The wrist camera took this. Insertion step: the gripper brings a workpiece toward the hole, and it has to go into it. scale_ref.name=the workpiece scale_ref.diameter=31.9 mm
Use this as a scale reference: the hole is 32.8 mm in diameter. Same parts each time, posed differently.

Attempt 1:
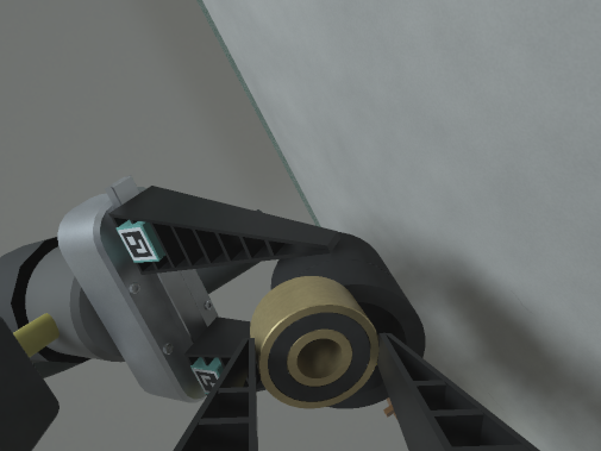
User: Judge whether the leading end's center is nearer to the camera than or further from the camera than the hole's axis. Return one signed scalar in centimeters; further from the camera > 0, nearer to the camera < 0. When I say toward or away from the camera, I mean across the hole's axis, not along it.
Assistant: -1.4
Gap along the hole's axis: 0.3 cm

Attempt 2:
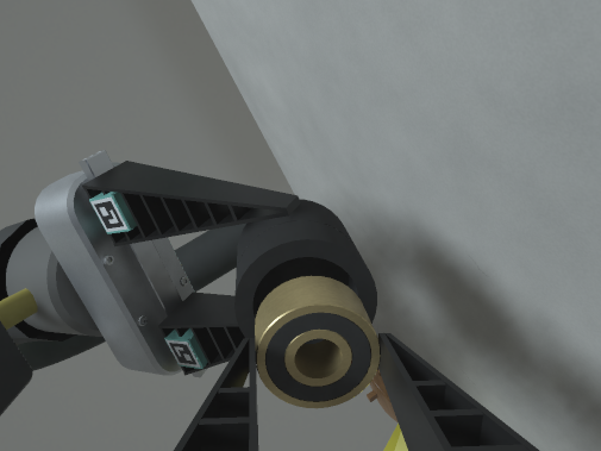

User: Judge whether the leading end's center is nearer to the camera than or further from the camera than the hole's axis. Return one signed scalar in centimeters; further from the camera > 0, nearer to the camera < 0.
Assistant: 0.0
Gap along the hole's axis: 1.1 cm

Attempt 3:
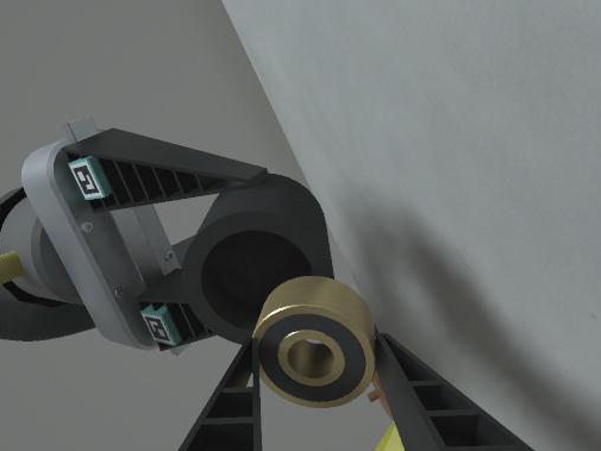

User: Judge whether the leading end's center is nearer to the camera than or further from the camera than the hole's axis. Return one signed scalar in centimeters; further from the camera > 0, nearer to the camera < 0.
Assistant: 1.0
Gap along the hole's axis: 0.4 cm
